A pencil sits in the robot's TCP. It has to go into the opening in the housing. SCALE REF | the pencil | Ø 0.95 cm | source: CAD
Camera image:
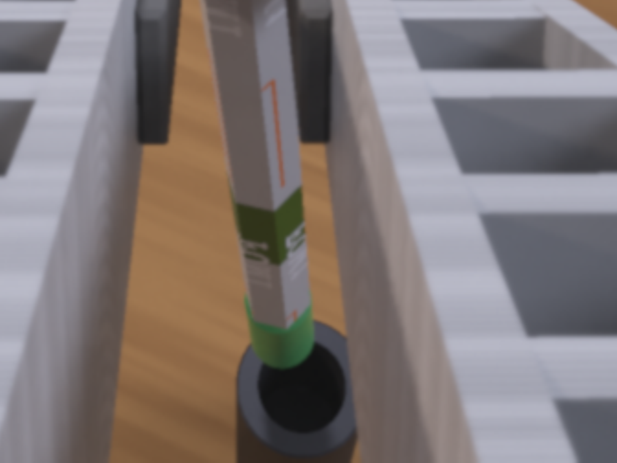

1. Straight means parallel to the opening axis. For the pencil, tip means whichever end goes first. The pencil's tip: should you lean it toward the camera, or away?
away

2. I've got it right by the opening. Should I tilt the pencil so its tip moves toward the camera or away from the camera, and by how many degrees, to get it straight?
Tip away from the camera, 3°

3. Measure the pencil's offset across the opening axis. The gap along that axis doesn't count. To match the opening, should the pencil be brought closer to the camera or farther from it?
Closer

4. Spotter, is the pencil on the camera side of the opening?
No

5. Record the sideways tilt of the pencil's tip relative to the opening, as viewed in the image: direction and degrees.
Right, 5°

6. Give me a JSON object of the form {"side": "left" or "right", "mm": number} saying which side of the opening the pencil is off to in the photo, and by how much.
{"side": "left", "mm": 3.7}

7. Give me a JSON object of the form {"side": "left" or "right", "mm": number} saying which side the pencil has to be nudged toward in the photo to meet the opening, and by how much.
{"side": "right", "mm": 3.7}
